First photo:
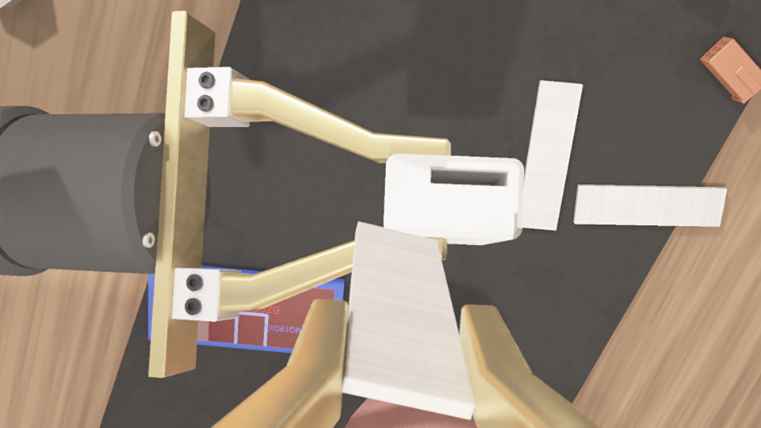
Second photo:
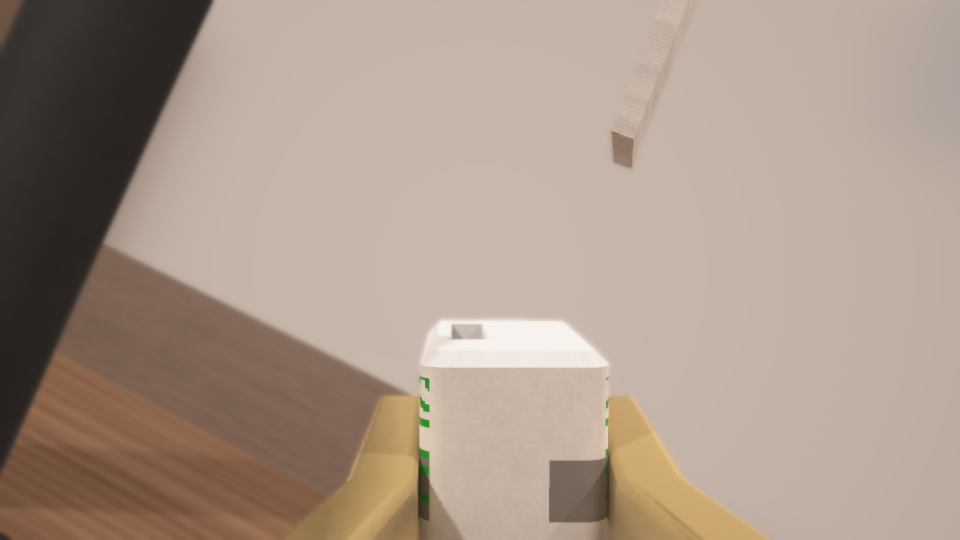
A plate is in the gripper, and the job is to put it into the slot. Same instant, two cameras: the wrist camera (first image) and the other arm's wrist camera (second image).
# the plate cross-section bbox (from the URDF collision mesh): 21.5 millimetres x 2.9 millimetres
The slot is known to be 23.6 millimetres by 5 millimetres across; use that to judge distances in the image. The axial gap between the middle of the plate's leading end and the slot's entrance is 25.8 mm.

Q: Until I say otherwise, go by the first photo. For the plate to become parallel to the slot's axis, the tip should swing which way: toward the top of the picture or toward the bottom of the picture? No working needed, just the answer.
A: Down
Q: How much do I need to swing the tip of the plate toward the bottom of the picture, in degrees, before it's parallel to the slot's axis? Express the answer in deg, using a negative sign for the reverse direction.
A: +21
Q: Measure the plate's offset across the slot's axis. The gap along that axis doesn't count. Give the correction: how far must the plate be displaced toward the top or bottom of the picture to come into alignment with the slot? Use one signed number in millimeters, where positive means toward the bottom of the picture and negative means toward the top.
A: -18.8 mm
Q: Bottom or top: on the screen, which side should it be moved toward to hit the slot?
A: top
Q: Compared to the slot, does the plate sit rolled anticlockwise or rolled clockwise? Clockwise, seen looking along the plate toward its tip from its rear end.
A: Clockwise
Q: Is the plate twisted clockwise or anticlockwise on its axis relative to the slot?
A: Clockwise
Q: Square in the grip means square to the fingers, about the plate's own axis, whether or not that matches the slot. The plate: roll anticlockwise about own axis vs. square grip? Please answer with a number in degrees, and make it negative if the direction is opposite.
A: -11
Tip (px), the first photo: (396,235)
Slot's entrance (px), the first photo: (469,176)
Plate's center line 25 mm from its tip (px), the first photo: (398,270)
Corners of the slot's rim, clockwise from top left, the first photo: (431,166), (508,170), (508,186), (430,183)
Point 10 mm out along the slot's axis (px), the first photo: (473,172)
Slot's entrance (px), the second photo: (467,330)
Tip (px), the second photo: (621,152)
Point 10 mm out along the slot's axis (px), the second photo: (467,265)
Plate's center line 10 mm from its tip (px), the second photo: (650,81)
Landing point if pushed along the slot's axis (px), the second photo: (619,349)
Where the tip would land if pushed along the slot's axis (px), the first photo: (394,238)
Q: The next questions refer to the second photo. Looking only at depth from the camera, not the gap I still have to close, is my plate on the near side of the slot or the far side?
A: It's on the near side.
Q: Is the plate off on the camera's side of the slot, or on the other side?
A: the camera's side
